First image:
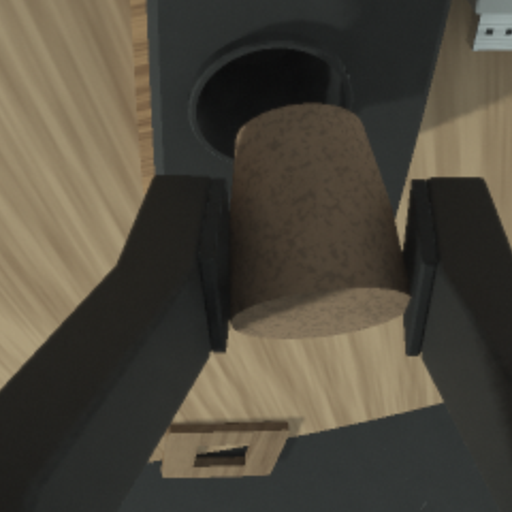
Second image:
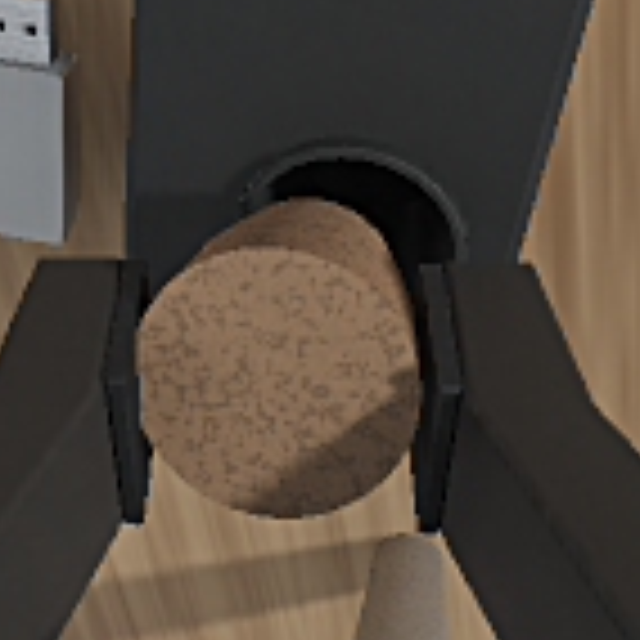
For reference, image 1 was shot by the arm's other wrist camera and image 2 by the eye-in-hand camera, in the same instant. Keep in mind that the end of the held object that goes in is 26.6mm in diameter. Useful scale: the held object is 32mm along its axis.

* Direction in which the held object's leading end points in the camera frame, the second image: [0.21, -0.23, 0.95]
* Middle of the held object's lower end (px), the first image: (299, 137)
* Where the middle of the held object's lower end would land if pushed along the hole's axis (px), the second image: (318, 246)
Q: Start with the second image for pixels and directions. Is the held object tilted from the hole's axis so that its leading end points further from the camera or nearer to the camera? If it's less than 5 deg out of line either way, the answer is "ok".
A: Further
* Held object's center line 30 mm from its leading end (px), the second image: (273, 380)
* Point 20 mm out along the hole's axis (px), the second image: (324, 346)
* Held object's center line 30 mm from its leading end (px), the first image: (321, 306)
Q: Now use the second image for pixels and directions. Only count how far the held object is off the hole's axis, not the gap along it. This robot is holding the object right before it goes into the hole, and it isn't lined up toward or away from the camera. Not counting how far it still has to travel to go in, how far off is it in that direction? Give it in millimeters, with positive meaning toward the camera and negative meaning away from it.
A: -0.9 mm
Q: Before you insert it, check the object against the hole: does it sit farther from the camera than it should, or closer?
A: Farther
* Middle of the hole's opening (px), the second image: (347, 248)
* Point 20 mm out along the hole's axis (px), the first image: (287, 190)
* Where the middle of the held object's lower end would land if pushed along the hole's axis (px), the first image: (292, 106)
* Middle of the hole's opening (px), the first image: (271, 109)
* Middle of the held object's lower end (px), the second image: (307, 283)
